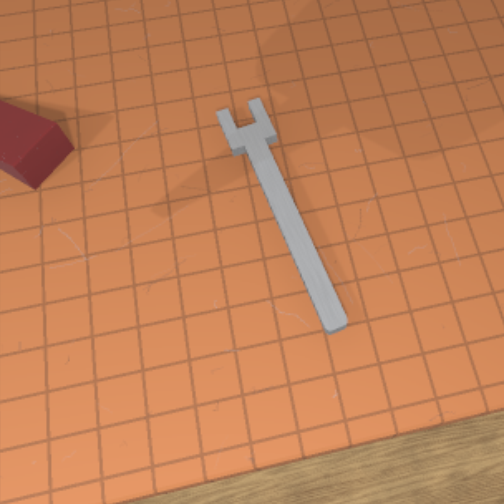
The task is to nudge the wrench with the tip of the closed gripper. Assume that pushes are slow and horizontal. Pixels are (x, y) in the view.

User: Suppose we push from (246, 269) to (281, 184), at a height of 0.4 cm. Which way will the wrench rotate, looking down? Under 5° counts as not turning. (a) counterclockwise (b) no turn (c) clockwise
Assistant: b

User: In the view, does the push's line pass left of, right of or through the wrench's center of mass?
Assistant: Through it

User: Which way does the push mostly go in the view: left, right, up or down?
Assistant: up
